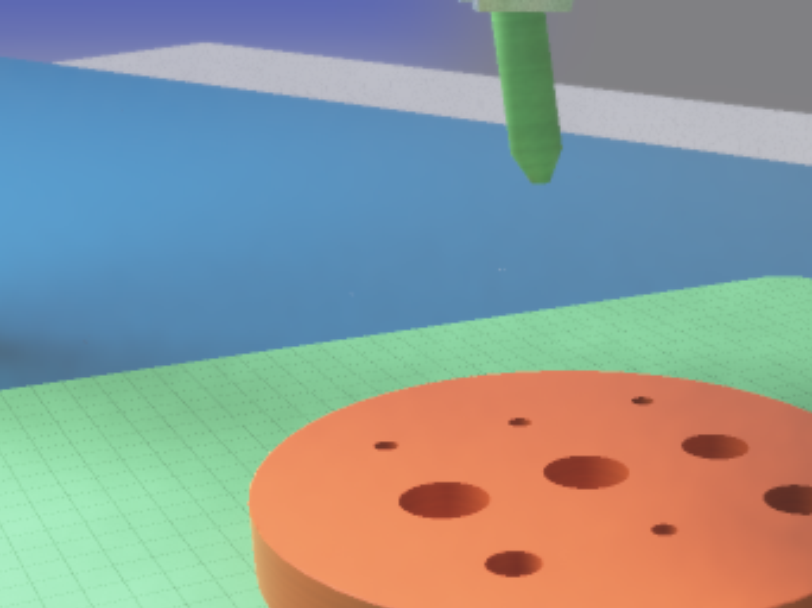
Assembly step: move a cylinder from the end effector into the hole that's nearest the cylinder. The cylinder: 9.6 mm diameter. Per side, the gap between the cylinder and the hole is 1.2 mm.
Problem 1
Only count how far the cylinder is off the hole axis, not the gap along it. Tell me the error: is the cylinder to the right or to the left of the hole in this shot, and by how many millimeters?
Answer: To the right, 6.0 millimeters
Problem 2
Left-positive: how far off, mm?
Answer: -6.0 mm
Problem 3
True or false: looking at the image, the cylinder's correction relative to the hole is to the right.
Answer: False
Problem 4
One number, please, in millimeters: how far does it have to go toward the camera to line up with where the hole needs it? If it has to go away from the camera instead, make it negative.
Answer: +4.8 mm
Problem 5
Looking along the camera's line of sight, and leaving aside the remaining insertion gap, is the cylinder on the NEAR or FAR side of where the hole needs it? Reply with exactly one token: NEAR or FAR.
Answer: FAR
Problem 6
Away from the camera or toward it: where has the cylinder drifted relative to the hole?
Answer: Away from it
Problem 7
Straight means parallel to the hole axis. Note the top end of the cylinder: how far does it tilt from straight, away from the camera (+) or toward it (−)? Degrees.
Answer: 5°
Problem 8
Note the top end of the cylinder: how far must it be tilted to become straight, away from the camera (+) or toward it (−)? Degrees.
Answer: -5°
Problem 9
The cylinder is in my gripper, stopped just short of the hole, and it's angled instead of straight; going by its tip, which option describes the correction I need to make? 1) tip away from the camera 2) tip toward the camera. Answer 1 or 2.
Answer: 1
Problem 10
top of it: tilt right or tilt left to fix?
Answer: right
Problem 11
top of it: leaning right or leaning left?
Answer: left
